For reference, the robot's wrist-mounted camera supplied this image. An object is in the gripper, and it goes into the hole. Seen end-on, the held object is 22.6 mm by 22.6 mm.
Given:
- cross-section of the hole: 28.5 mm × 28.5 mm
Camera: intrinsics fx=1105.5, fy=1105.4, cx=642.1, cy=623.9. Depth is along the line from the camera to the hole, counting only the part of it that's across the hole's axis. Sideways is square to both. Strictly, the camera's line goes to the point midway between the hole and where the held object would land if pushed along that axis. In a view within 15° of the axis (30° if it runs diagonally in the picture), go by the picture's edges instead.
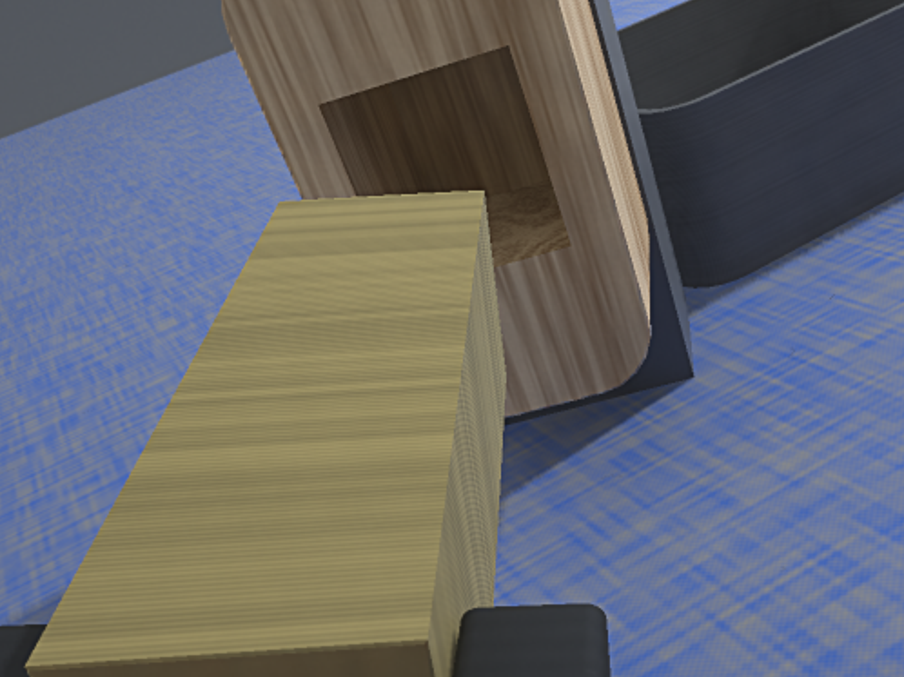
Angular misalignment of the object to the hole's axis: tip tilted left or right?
left
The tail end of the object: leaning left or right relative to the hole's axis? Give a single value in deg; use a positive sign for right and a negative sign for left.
4.3
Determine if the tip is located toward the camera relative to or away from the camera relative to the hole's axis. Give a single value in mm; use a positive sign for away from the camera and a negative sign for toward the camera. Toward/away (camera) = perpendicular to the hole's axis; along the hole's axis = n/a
1.2
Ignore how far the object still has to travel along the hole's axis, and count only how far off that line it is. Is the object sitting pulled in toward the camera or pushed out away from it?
Pushed out away from the camera, 1.2 mm.
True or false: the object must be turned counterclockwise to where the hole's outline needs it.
True
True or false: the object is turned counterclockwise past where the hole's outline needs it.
False
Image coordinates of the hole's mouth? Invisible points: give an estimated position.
(449,178)
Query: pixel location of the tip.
(399,292)
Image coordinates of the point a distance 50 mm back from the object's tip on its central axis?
(338,536)
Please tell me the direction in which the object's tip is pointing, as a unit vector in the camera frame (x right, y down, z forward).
[-0.07, -0.63, 0.77]
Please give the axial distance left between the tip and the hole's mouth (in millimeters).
42.3 mm
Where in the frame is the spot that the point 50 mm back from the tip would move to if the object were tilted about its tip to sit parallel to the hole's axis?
(293,520)
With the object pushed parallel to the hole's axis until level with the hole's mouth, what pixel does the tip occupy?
(449,187)
